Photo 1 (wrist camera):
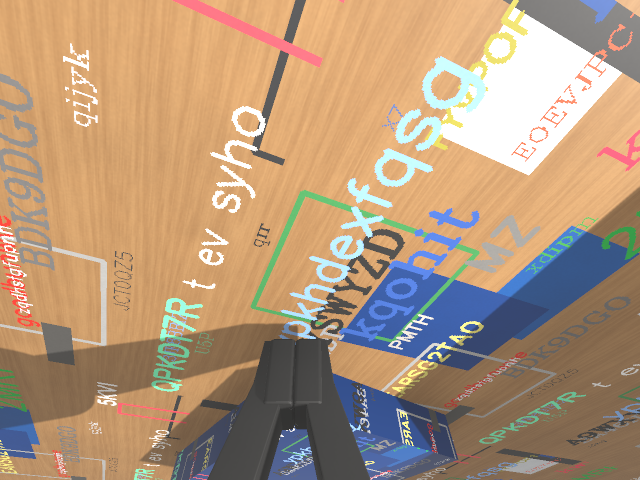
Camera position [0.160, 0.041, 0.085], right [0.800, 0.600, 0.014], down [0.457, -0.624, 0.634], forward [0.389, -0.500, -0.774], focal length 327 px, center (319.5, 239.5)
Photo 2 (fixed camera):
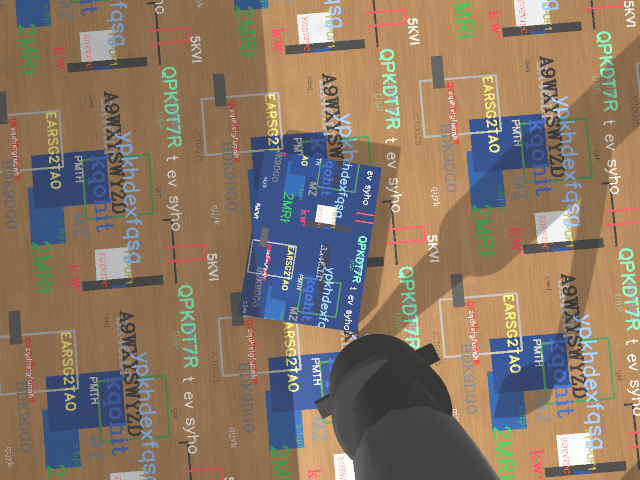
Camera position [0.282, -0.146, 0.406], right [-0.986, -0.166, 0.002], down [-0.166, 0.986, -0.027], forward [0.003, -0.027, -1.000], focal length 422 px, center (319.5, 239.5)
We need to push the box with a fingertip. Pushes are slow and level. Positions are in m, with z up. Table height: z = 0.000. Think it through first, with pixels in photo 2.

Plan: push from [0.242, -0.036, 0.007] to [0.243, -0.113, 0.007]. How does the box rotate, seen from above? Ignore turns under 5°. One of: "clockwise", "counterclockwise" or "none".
Center of mass: [310, 240]
Path: [341, 374] to [354, 292]
Looking along the push, its line passes 0.048 m right of the center of mass.
Pushing on the right turns it counterclockwise.
Answer: counterclockwise
